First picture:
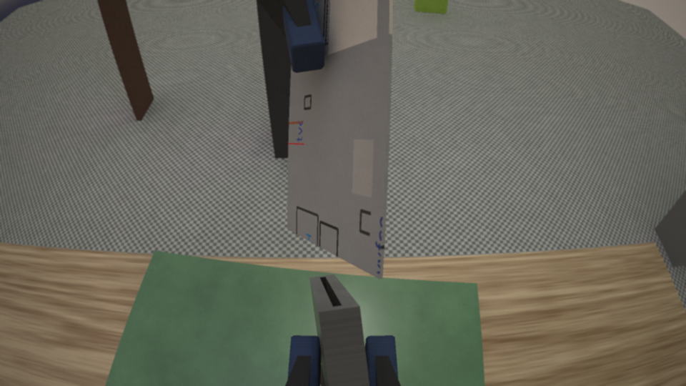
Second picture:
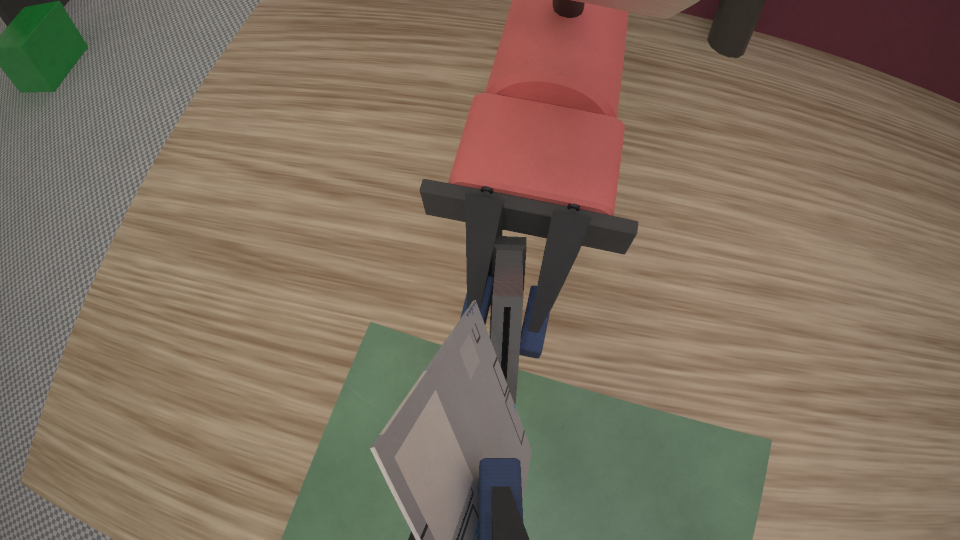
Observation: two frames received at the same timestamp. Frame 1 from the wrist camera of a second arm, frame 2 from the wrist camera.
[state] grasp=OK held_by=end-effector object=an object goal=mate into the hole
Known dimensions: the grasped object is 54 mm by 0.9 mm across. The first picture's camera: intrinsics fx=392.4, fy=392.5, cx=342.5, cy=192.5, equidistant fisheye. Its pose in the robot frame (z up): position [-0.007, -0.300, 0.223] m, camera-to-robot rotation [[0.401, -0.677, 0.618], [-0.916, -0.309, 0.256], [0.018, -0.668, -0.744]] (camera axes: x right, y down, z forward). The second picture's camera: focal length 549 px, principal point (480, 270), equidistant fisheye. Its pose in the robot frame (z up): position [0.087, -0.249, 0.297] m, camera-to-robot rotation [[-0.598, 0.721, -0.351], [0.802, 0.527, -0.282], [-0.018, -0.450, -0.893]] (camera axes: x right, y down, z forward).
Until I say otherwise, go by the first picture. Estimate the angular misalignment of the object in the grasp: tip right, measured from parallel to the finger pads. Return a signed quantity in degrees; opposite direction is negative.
-11
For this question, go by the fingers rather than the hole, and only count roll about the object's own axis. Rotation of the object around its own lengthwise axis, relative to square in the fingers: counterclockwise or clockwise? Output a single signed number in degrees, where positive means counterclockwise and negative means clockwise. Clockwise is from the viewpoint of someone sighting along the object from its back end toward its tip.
21
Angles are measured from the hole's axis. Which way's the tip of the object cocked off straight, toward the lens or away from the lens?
Away
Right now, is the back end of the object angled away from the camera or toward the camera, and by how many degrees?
Toward the camera, 12 degrees
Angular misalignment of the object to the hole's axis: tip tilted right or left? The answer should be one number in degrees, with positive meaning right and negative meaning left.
-8
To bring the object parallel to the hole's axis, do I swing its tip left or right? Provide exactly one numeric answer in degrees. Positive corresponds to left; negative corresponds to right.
-8
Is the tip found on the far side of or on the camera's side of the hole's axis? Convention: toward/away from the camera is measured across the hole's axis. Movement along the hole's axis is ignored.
camera's side
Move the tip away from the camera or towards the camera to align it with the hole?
away
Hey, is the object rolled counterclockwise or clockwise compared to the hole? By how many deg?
counterclockwise, 23°
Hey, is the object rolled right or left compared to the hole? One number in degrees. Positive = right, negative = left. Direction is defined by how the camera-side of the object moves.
23
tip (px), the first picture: (325, 249)
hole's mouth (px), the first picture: (328, 288)
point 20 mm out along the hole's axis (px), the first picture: (320, 223)
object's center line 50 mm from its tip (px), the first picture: (330, 68)
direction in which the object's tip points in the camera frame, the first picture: [-0.03, 0.99, 0.13]
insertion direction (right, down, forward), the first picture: [0.12, 0.99, -0.07]
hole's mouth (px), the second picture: (503, 377)
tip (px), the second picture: (504, 379)
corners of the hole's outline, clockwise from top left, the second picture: (503, 307), (510, 307), (503, 435), (497, 435)
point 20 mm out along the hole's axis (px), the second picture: (501, 415)
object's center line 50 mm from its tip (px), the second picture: (473, 466)
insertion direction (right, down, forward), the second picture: [0.06, -0.44, 0.90]
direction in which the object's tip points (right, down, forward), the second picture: [0.18, -0.22, 0.96]
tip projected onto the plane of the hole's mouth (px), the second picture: (504, 356)
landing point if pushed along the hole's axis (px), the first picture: (330, 293)
